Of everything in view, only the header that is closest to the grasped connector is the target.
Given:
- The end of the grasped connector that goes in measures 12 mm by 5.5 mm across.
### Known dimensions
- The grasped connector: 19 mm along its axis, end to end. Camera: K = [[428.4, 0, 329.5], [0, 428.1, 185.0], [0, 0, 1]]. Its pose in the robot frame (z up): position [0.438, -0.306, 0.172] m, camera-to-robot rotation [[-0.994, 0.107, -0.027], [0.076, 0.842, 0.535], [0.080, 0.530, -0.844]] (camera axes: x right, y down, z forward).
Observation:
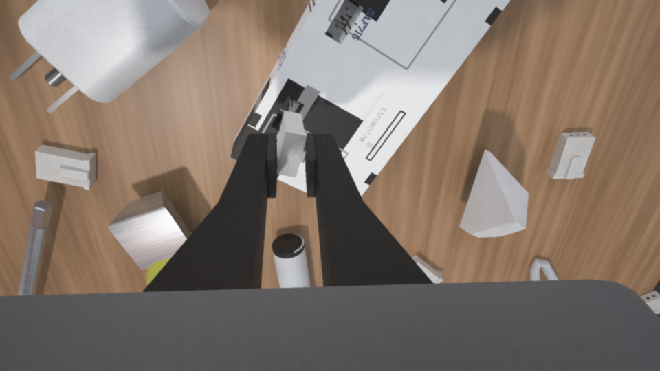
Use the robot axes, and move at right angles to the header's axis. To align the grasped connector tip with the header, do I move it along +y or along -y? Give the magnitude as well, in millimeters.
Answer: 0 mm
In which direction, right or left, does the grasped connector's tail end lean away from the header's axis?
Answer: right
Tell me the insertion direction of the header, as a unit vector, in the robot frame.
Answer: [0.00, 0.00, -1.00]
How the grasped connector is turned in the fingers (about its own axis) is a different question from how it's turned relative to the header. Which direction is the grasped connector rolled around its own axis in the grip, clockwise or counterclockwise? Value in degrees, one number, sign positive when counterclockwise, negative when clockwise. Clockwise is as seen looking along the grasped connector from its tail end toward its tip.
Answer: -13
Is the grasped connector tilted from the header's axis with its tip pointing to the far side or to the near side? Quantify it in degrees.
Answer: far side, 2°
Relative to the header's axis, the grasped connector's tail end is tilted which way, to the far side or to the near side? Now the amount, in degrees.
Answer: near side, 2°
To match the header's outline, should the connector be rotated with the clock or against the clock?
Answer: with
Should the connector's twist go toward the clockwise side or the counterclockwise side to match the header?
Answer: clockwise
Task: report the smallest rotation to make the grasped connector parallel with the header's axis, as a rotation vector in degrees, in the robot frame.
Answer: [-2, 2, 0]
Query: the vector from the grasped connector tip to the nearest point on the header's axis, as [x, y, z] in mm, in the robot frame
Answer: [0.6, 0.2, 0.0]
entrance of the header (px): (287, 115)
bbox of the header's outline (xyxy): [270, 96, 304, 134]
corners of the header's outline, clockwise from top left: (288, 96), (304, 105), (286, 134), (270, 126)
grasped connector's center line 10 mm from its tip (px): (289, 142)
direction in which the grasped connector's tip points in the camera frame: [-0.12, -0.50, 0.86]
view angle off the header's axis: 23°
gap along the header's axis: 12 mm
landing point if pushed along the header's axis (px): (288, 115)
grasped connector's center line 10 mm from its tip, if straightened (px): (288, 143)
